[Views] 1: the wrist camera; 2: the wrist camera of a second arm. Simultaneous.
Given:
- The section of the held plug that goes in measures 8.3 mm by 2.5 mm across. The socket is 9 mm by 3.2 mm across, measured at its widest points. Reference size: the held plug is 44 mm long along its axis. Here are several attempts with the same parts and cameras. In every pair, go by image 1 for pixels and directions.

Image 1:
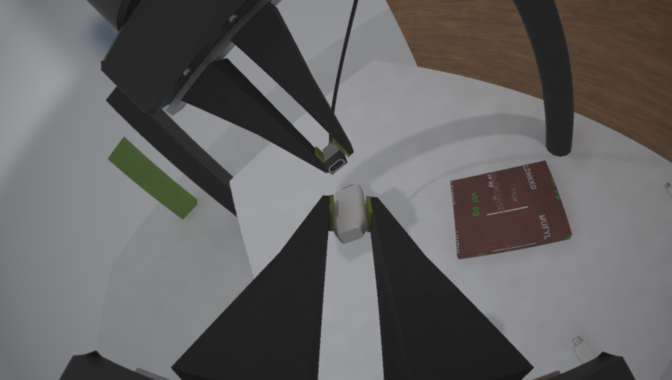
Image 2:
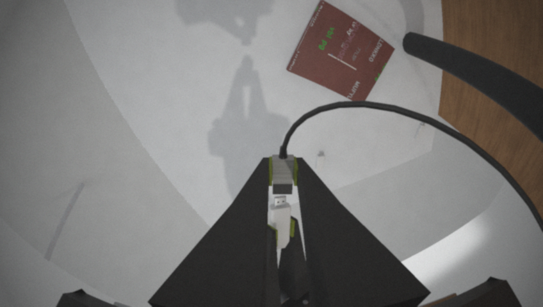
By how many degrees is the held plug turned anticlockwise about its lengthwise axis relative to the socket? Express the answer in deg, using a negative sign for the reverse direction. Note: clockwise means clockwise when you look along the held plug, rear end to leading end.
-16.3
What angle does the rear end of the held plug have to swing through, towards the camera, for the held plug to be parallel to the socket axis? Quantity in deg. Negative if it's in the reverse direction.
-11.3
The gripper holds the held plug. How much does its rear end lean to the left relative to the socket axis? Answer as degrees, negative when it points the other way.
6.1
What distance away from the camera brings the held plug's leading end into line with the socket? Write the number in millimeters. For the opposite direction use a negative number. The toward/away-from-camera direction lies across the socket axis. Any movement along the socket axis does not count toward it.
-8.0
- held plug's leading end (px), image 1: (348, 187)
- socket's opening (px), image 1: (336, 166)

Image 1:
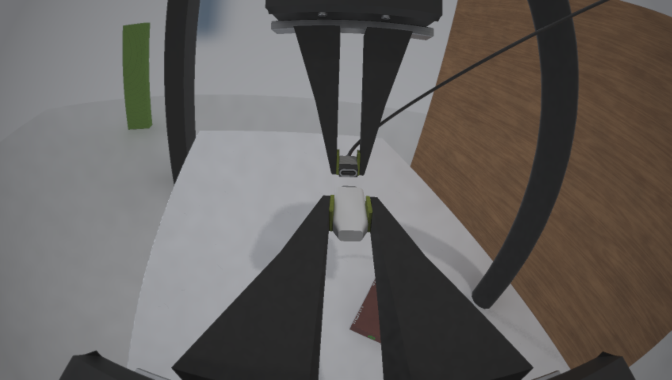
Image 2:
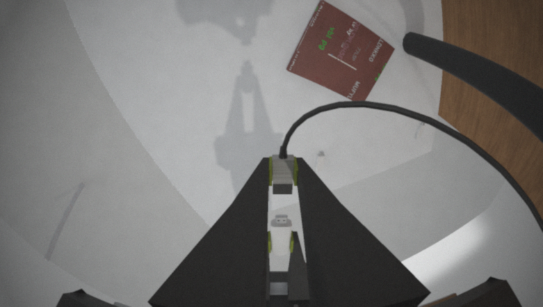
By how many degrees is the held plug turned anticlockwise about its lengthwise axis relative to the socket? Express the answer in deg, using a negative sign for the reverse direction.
0.0
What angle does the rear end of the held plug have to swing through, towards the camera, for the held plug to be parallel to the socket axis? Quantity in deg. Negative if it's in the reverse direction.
0.0
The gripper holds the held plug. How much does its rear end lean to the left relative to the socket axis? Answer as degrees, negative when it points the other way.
0.0
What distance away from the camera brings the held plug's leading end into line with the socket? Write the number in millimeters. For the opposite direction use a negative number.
0.0
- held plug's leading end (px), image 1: (348, 187)
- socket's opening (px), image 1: (348, 173)
